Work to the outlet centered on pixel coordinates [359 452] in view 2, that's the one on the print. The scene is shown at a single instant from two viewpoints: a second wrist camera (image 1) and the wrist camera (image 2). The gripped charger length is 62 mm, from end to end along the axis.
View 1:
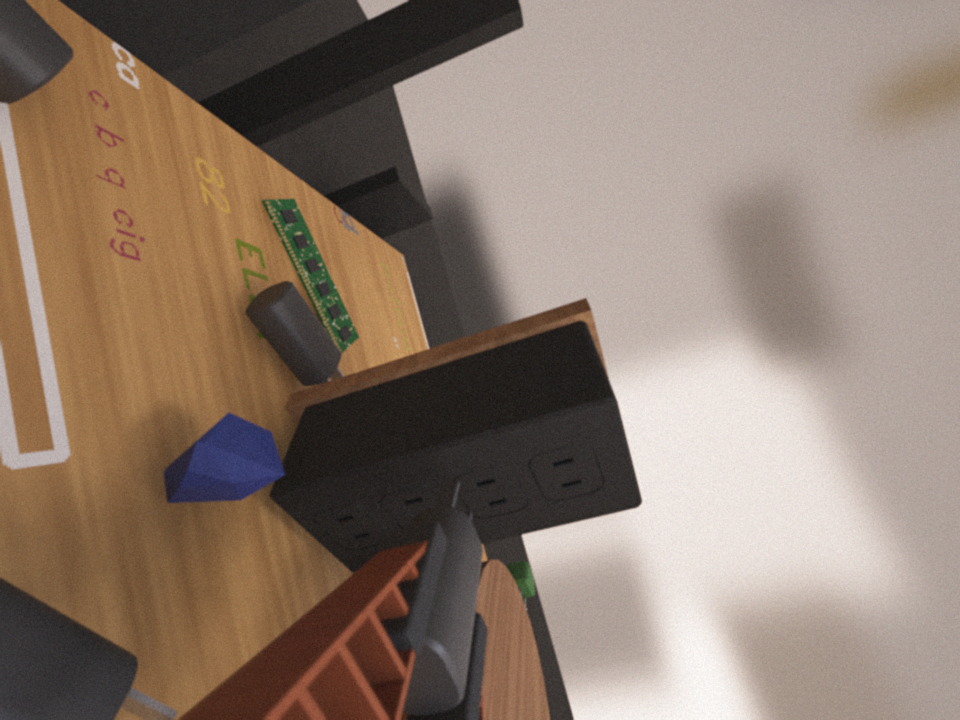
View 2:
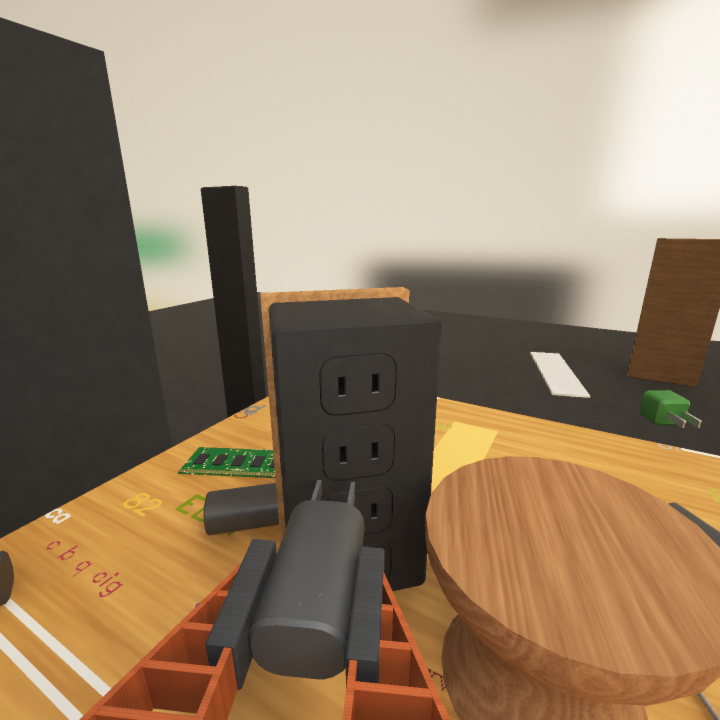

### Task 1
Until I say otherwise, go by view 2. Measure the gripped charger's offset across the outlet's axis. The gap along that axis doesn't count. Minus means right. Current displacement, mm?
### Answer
12.5 mm
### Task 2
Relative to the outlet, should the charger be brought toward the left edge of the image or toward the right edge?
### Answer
It should be brought toward the right edge.
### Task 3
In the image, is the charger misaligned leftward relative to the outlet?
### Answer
Yes
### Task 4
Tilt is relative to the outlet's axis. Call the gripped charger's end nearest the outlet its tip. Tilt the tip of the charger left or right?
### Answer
Left
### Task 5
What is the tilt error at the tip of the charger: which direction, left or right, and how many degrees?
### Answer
Right, 18°
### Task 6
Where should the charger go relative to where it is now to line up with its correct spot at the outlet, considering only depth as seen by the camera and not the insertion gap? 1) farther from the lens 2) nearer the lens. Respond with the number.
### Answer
2
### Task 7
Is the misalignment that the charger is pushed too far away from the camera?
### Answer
Yes
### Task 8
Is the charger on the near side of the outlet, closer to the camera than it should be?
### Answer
No
